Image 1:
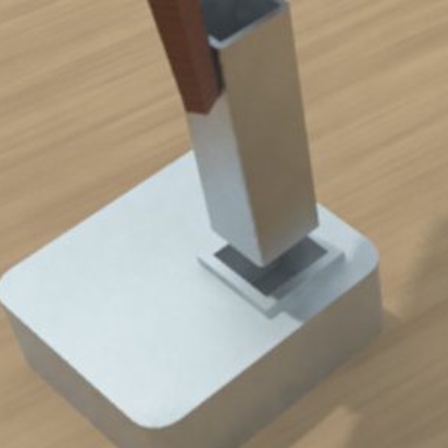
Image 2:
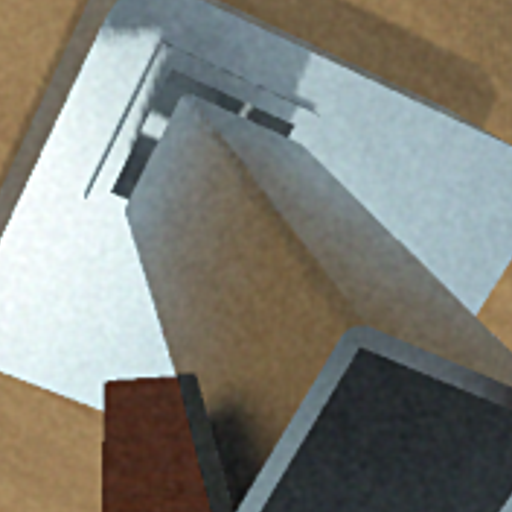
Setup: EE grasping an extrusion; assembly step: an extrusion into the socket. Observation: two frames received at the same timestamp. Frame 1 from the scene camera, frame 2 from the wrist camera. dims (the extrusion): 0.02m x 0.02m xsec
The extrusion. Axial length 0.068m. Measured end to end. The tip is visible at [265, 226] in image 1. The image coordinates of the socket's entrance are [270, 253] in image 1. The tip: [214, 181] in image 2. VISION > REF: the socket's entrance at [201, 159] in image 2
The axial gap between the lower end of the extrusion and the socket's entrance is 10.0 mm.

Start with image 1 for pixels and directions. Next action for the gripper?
It's lined up and straight, so guide it straight in.
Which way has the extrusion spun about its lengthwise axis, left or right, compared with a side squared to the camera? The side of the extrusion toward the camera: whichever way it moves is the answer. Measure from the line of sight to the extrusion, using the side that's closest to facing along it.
right
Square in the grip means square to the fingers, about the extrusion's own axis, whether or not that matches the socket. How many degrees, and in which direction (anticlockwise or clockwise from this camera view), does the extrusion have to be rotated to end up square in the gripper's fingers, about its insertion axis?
28°, anticlockwise
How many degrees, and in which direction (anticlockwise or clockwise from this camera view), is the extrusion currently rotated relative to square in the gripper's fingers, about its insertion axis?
28°, clockwise
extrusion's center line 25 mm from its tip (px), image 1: [252, 153]
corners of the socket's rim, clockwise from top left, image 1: [212, 254], [274, 210], [329, 251], [267, 297]
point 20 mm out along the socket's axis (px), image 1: [260, 198]
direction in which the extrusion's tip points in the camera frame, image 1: [0.00, 0.62, 0.79]
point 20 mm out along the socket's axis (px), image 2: [230, 205]
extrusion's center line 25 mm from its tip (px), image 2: [257, 251]
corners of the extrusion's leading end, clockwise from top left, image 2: [184, 90], [309, 147], [243, 267], [120, 215]
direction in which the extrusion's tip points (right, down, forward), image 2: [-0.04, -0.30, 0.95]
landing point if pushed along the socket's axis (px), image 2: [201, 160]
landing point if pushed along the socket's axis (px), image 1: [270, 252]
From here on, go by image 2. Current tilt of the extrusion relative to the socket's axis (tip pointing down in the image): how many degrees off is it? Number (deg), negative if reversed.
0
